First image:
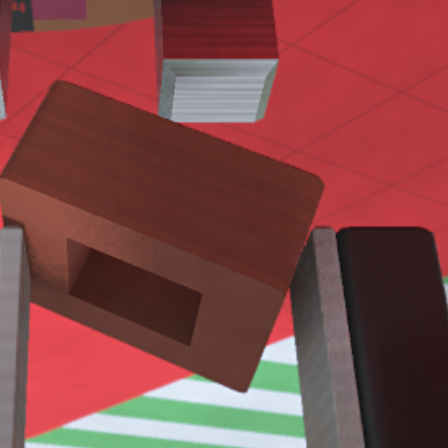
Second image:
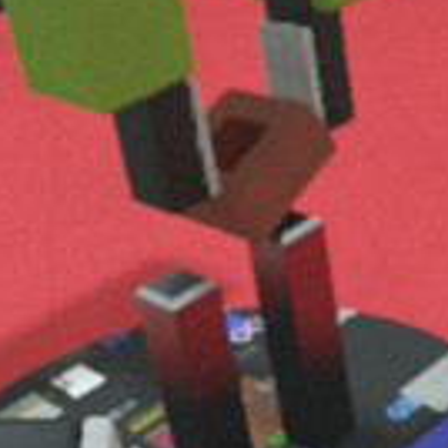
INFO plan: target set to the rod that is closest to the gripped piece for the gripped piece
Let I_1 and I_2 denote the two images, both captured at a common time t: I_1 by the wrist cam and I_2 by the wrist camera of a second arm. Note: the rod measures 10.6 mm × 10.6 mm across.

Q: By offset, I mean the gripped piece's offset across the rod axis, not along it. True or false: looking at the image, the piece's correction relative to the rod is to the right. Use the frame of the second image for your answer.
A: True
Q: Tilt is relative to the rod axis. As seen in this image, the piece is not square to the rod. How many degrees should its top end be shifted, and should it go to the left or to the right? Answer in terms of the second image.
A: 20.0 degrees, to the right
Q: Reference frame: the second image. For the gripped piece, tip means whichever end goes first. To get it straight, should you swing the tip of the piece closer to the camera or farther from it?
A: closer
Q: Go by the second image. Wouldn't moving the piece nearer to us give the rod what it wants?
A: No
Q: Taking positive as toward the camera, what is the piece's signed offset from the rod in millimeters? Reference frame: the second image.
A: +2.7 mm
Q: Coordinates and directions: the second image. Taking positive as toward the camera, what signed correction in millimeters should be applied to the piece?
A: -2.7 mm
